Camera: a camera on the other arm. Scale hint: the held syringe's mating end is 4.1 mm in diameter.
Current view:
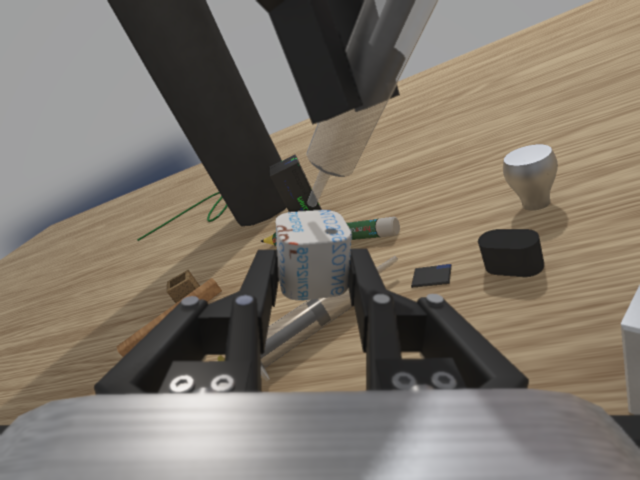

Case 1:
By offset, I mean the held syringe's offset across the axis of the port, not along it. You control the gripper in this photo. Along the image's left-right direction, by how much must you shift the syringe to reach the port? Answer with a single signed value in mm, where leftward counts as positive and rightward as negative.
-7.2 mm

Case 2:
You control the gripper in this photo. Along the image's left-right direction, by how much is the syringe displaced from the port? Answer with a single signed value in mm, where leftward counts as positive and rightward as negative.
+7.2 mm

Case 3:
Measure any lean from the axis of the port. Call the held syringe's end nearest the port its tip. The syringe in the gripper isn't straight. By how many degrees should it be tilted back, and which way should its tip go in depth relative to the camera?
15°, tip toward the camera

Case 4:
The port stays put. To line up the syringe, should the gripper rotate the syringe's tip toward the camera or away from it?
Rotate the tip 15° toward the camera.

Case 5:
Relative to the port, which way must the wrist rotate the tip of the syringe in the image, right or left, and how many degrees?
Right, 19 degrees

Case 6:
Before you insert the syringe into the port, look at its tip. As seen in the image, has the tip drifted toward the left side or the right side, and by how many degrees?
The left side, 19 degrees

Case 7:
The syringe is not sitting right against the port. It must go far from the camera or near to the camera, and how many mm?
Near to the camera, by 10.8 mm.

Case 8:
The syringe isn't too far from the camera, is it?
Yes, it is.

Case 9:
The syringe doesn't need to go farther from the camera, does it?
No, it doesn't.
